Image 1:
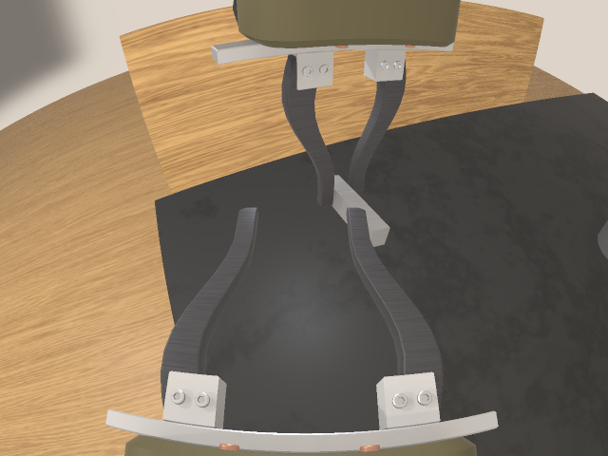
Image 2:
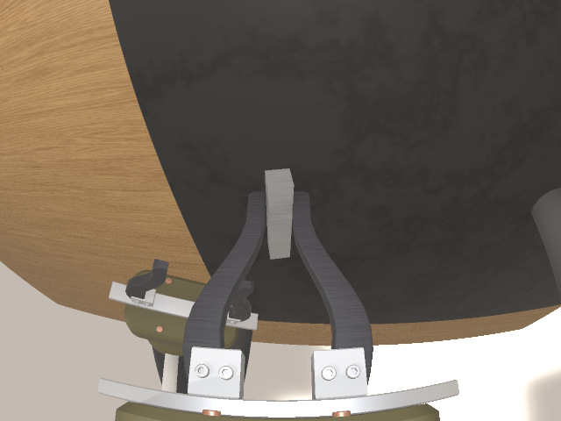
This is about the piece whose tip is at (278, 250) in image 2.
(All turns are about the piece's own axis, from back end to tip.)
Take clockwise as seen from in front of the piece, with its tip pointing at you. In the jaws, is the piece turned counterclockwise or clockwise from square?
Clockwise
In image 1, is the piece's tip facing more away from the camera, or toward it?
Toward
